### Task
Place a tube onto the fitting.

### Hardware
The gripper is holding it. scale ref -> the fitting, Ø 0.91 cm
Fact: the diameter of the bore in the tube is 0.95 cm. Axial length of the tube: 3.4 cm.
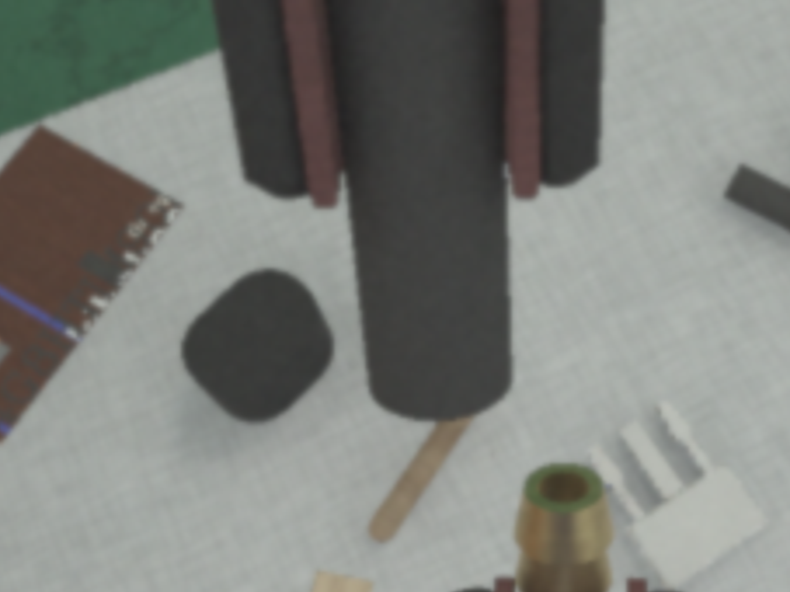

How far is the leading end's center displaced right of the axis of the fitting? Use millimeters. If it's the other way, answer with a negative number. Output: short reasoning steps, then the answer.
Leading end at (441, 383), fitting at (563, 486)
Gap along the axis ≈ 11.5 mm
Pushed straight on, it lands at (449, 494)
Its miss has a component of 114.8 px left
Scale that way ≈ 11.51 px/mm
Offset = 114.8 / 11.51 = 10.0 mm
So: -10.0
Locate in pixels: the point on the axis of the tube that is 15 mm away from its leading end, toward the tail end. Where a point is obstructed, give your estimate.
(429, 212)
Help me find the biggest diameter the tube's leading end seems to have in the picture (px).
144
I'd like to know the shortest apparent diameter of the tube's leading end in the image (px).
77
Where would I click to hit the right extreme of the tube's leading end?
(513, 380)
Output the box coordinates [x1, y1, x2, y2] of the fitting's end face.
[523, 462, 604, 512]
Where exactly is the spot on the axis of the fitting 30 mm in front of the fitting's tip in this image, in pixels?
(563, 161)
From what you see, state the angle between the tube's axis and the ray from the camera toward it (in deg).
57
